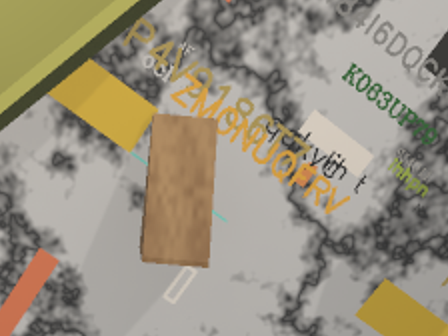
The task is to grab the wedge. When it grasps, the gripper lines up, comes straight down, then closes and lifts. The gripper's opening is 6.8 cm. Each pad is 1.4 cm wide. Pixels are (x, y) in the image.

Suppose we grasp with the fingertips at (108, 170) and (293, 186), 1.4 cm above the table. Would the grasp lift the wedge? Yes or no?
Yes
